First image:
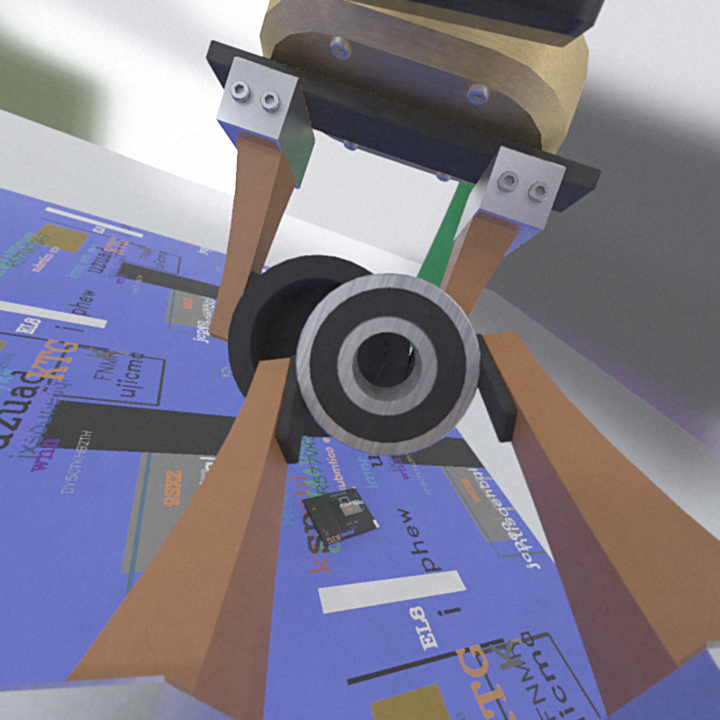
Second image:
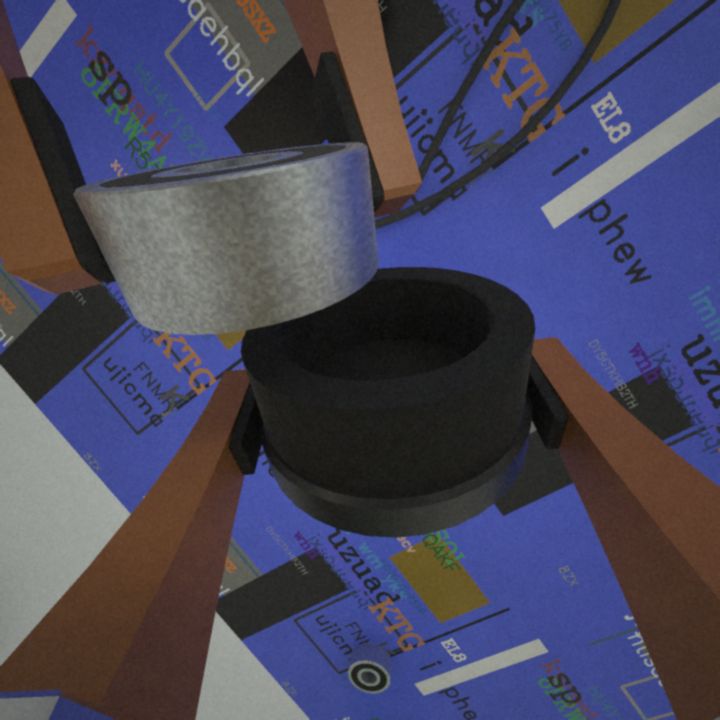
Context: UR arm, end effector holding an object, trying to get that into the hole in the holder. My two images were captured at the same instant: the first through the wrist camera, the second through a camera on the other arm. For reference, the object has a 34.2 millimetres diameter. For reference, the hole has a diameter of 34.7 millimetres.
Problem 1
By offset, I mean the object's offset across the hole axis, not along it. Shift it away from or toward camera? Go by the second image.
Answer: Away
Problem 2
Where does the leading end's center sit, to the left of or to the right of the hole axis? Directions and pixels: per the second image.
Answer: left
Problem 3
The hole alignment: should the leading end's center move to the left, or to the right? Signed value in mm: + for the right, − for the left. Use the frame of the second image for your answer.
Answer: +17
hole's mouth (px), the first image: (317, 348)
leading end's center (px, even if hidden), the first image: (386, 358)
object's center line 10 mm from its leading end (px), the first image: (386, 364)
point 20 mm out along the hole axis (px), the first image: (300, 355)
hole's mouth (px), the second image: (381, 316)
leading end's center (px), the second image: (260, 275)
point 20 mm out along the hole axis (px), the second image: (369, 186)
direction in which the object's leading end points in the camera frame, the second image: [0.12, 0.83, 0.54]
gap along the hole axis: 11 mm
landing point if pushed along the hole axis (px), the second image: (278, 339)
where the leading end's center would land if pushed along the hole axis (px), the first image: (385, 354)
